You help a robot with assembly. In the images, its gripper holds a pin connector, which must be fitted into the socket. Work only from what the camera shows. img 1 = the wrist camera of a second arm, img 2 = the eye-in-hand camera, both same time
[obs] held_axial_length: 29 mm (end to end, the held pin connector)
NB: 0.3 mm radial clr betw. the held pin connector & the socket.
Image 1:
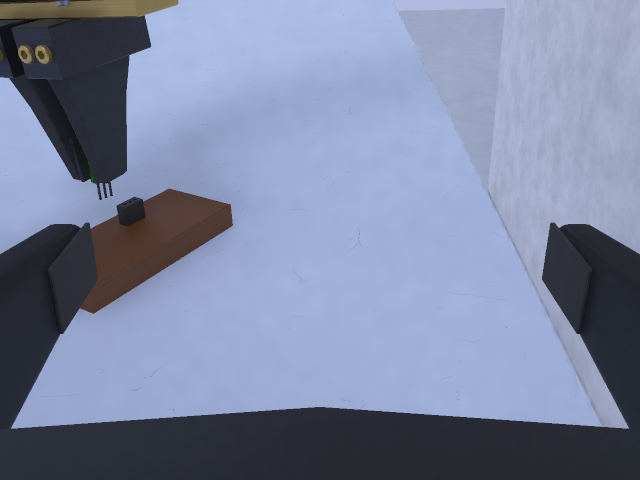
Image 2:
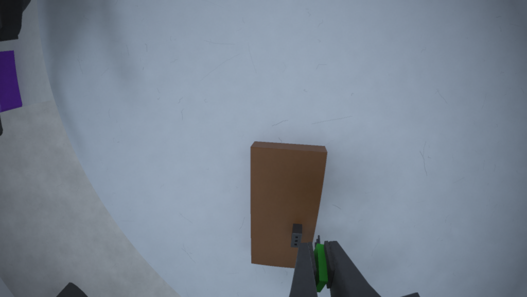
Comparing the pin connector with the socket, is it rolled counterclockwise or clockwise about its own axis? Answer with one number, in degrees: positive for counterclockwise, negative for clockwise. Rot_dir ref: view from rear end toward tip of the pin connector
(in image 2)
-9.0
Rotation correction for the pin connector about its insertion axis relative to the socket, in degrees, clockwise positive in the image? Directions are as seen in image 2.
-9.0
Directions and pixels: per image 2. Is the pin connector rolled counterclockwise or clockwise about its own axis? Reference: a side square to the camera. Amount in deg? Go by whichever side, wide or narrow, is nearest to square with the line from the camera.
Unclear from this view: probably between 46.0° clockwise and 17.0° clockwise. A closer look or another angle would help.
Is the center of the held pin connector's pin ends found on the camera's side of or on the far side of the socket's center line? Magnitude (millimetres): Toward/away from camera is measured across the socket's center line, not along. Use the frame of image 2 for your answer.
1 mm to the camera's side
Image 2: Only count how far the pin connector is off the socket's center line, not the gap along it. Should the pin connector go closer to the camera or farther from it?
Farther
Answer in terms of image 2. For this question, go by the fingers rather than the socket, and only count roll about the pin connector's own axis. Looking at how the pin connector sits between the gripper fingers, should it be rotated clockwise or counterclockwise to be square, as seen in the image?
Counterclockwise
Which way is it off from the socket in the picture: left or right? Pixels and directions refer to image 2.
Right
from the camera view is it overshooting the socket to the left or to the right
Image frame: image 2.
to the right
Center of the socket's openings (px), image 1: (129, 201)
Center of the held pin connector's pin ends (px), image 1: (106, 197)
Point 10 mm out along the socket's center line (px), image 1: (125, 178)
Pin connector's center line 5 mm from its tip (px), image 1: (104, 186)
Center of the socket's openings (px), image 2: (296, 241)
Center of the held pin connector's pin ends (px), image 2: (317, 239)
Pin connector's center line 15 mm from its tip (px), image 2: (318, 261)
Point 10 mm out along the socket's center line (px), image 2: (295, 254)
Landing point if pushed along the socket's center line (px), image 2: (317, 238)
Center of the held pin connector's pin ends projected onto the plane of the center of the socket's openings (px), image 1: (106, 199)
